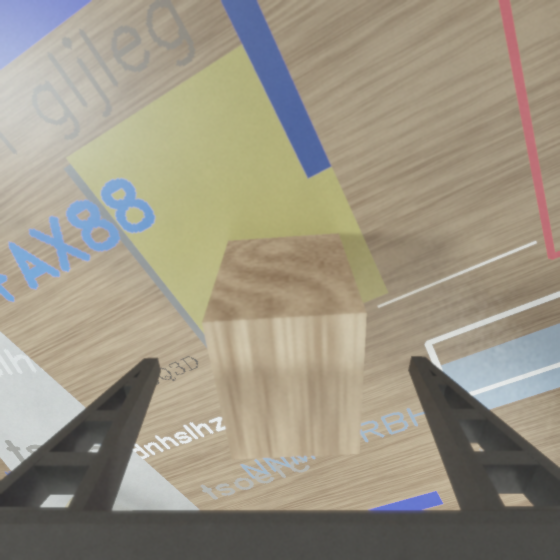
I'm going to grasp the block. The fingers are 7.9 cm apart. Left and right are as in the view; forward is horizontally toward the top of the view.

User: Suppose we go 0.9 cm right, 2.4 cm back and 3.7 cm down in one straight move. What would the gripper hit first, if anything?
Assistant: The table
